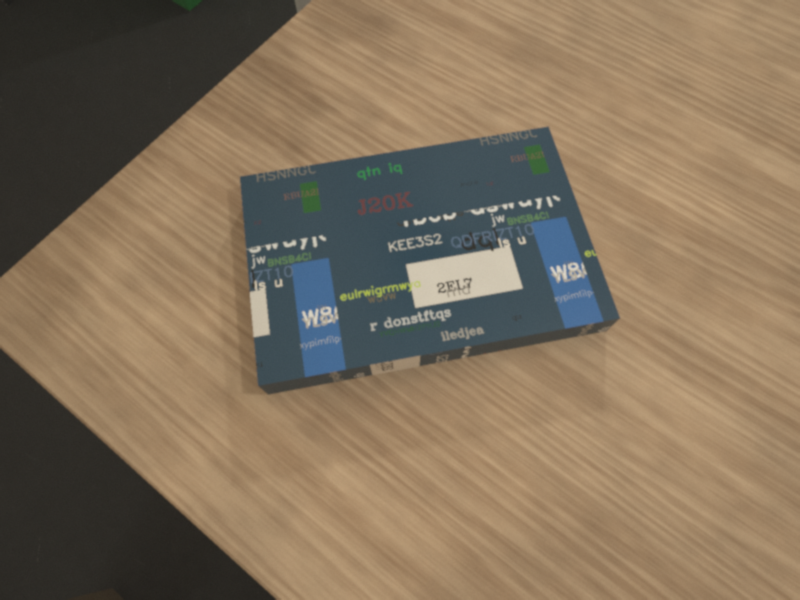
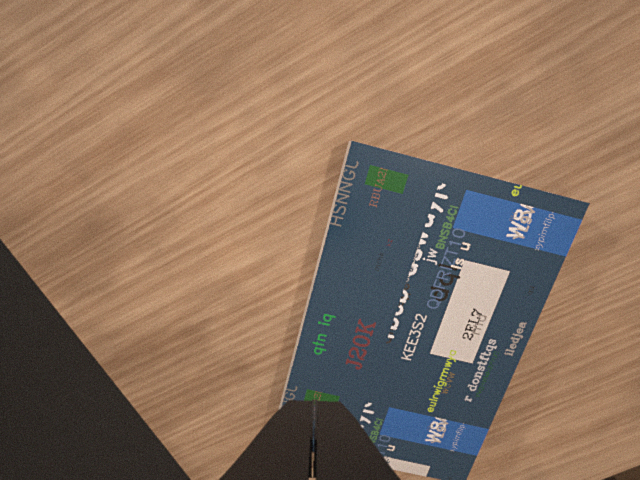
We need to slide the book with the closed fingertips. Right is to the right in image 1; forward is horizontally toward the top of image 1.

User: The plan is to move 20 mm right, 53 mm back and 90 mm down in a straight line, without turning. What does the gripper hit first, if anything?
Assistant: Nothing
